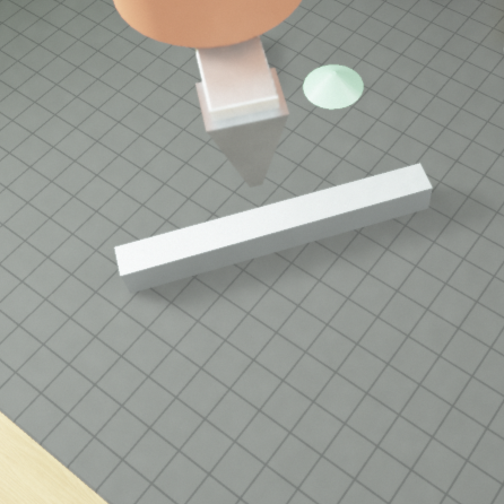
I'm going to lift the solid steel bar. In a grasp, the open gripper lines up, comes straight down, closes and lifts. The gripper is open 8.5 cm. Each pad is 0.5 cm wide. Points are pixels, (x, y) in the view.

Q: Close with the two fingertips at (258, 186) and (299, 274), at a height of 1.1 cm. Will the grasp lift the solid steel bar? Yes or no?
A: Yes
